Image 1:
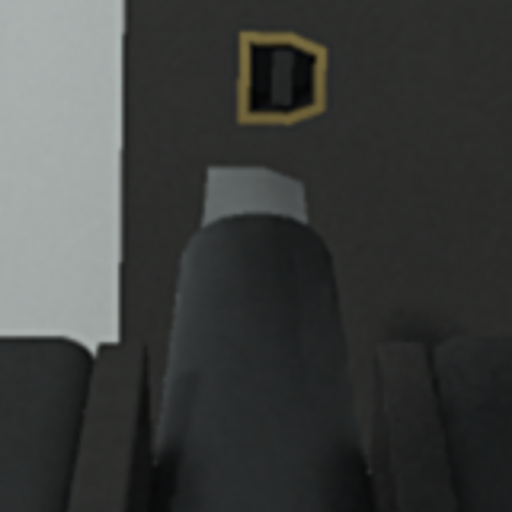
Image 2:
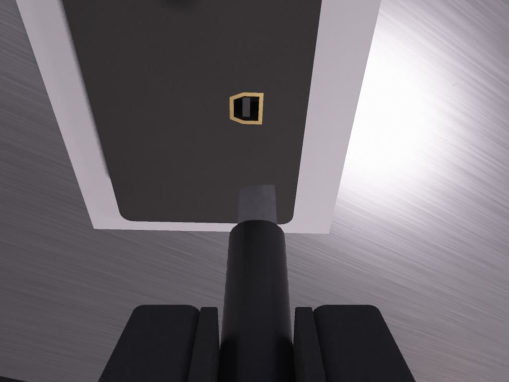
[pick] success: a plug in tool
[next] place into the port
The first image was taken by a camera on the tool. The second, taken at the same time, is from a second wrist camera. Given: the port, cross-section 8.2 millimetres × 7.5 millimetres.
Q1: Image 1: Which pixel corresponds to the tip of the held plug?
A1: (255, 215)
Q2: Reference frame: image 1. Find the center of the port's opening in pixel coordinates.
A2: (282, 78)
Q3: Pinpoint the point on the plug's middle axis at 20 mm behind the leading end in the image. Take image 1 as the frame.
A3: (257, 338)
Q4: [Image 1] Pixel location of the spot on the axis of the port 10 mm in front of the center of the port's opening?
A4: (284, 98)
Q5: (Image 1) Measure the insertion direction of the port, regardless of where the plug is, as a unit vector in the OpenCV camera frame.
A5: [0.00, -0.14, 0.99]
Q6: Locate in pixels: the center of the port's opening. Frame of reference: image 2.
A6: (246, 108)
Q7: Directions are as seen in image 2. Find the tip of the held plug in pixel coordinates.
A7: (257, 198)
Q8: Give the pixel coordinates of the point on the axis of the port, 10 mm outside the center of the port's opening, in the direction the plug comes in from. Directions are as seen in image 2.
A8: (245, 126)
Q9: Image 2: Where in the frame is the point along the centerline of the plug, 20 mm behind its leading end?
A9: (256, 271)
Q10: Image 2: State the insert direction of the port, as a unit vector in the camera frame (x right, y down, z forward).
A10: [0.00, -0.66, 0.75]
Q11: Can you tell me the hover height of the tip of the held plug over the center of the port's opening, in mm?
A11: 41.9
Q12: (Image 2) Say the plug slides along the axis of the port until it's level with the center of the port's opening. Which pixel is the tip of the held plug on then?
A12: (256, 102)
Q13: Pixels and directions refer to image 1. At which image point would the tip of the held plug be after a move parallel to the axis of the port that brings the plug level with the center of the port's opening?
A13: (255, 96)
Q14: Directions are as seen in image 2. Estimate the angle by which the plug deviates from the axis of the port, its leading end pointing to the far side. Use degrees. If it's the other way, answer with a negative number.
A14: +3.2
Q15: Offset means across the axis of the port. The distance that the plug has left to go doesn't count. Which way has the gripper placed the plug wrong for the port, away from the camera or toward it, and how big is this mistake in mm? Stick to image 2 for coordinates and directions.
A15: Toward the camera, 2.1 mm.
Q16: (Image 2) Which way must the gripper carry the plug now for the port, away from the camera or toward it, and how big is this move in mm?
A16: Away from the camera, 2.1 mm.
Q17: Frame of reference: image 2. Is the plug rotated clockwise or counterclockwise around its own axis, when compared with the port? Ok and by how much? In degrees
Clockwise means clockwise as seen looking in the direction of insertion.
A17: 1.7 degrees counterclockwise
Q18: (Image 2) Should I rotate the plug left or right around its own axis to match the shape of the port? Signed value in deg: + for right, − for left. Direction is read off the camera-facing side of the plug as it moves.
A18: +1.7
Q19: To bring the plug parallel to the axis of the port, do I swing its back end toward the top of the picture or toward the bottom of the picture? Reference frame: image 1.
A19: up
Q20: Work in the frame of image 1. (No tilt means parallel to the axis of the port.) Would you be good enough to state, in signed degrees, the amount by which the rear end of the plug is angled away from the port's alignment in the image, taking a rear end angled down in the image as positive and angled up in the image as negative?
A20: +3.2°
